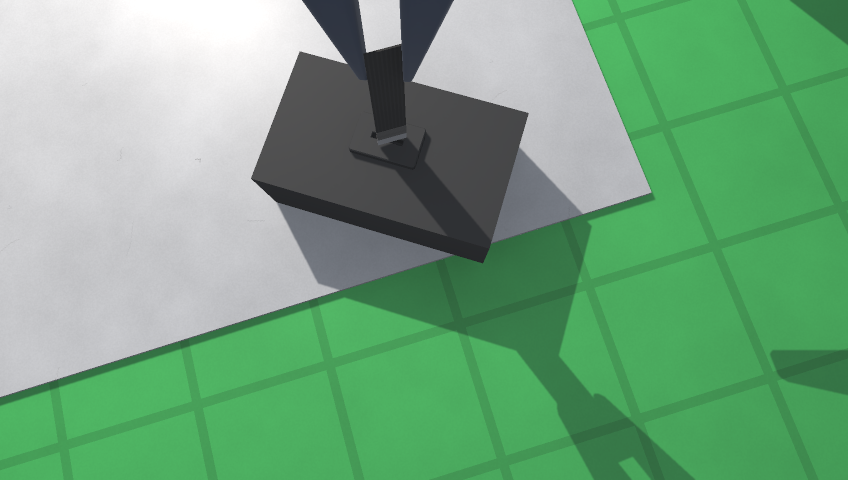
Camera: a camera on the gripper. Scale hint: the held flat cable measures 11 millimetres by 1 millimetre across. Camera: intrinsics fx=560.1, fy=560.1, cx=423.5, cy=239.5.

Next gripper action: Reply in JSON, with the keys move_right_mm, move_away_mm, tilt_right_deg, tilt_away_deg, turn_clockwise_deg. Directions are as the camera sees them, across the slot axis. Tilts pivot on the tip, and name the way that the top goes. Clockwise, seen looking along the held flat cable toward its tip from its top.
{"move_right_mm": -1.7, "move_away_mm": 1.4, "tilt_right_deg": -3, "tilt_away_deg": -2, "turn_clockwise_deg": 34}
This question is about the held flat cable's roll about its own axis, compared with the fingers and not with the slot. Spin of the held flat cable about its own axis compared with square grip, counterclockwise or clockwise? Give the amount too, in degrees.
19 deg counterclockwise
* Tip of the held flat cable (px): (392, 140)
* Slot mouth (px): (387, 138)
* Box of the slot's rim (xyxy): [371, 131, 403, 145]
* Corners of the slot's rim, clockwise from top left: (372, 131), (403, 140), (401, 145), (371, 137)
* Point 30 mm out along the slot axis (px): (378, 103)
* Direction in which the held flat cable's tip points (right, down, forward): [-0.01, 0.25, 0.97]
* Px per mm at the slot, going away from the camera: 2.5
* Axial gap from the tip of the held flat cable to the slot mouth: 0.9 mm
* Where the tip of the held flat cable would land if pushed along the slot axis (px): (392, 141)
